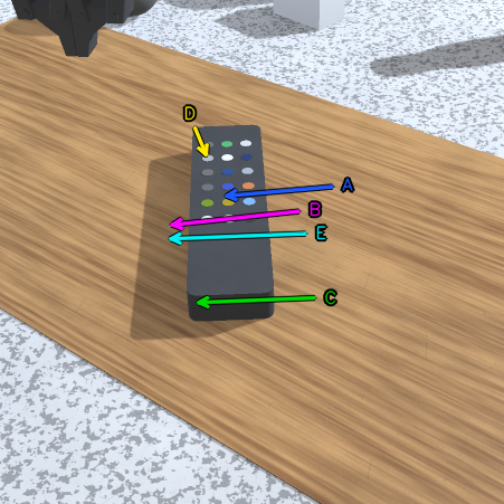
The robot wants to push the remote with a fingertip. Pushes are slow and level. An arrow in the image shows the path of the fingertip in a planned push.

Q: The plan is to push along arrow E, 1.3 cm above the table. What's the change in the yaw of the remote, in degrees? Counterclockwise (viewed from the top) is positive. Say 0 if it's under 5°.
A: -40
